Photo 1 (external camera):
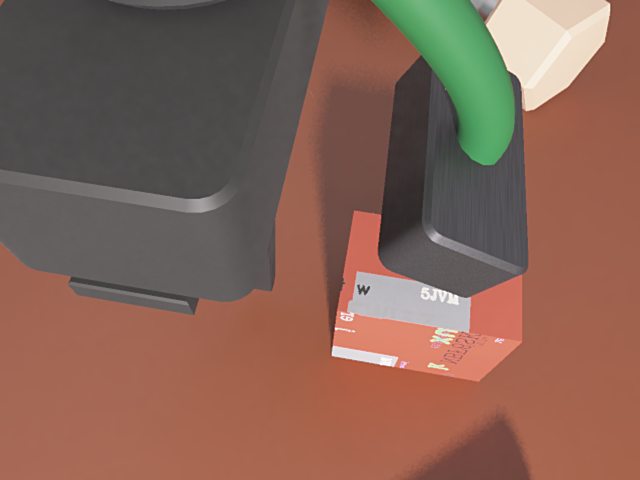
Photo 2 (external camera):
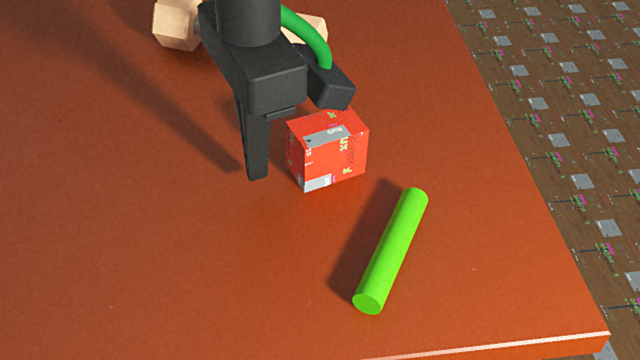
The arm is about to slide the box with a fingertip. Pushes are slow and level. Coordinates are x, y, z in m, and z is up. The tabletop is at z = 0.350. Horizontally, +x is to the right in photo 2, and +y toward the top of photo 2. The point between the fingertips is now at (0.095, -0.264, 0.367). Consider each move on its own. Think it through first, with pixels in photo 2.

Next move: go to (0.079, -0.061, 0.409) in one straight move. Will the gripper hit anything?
Path of the gripper's tip: (257, 176) to (251, 11)
Height above the table: 0.017 m to 0.059 m
Nothing is in the way.
Answer: No

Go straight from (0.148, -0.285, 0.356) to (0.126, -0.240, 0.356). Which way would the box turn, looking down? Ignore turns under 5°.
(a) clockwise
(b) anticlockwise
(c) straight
Center of mass: (326, 147)
Path: (316, 203) to (292, 167)
Looking along the push, its line passes 0.030 m left of the center of mass.
Pushing on the left turns it clockwise.
Answer: a
